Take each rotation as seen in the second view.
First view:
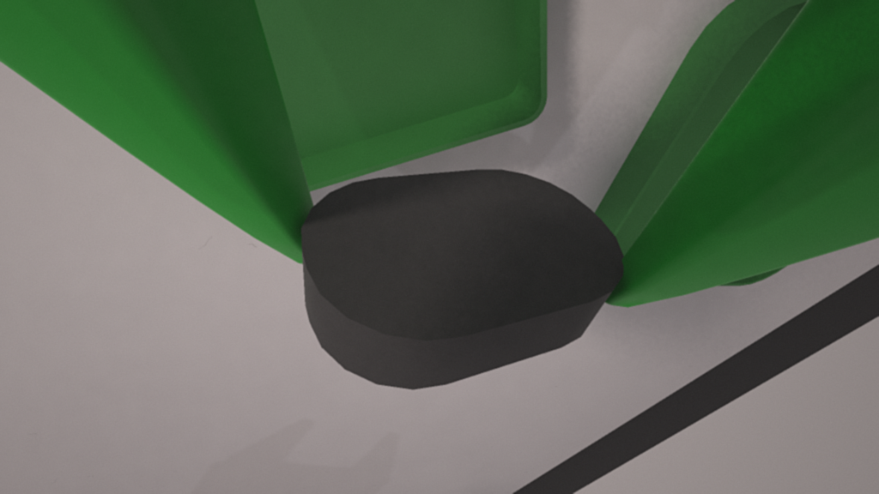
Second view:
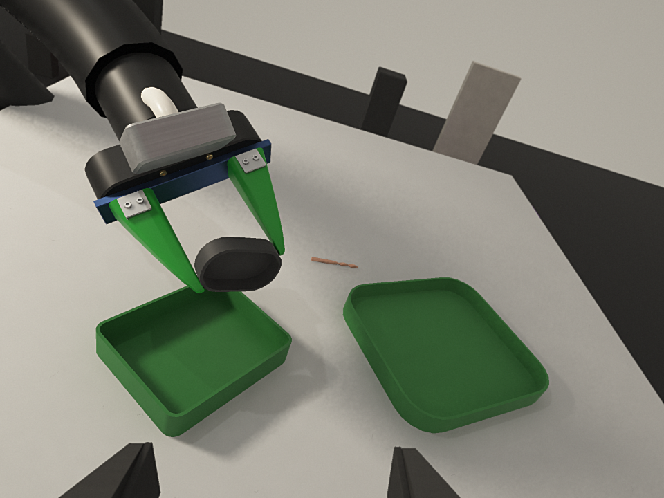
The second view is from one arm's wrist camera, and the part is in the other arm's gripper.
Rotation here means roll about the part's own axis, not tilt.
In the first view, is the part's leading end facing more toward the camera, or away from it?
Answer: Away

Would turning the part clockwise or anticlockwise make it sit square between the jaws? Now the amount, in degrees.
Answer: Anticlockwise, 30°
